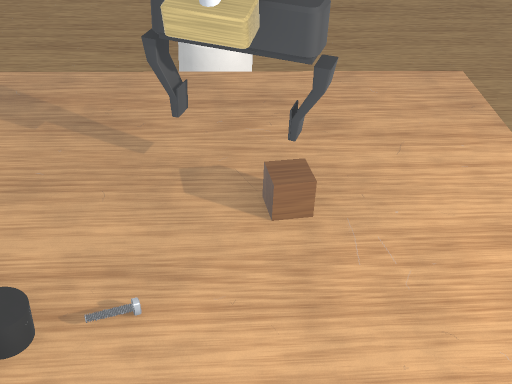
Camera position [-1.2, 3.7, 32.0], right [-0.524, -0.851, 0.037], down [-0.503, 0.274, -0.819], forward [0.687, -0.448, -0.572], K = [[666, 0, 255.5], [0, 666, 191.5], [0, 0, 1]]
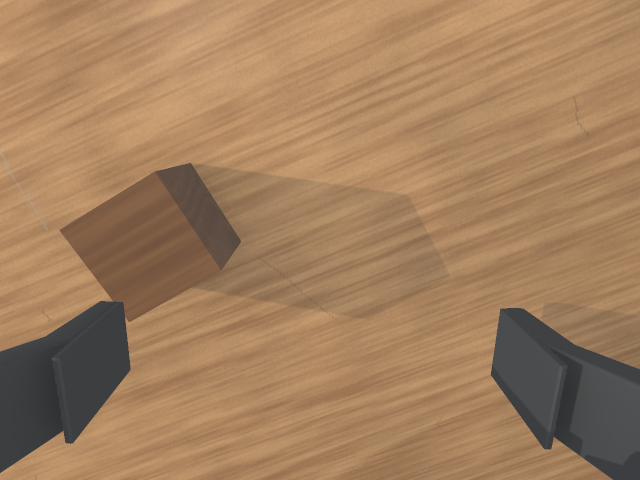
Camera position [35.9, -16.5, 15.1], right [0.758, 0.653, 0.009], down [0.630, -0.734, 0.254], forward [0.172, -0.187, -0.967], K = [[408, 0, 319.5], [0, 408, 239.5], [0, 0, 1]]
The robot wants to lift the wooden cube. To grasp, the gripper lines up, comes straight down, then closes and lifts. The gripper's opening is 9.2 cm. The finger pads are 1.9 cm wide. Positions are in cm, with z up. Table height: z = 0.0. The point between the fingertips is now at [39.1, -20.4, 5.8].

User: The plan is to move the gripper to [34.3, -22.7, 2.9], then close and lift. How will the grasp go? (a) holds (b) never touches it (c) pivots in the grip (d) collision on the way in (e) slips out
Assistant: a

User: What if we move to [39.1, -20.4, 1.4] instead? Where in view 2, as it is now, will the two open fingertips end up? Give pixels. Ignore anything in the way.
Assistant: [184, 275] and [442, 280]

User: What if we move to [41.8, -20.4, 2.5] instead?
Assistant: [236, 334] and [506, 339]
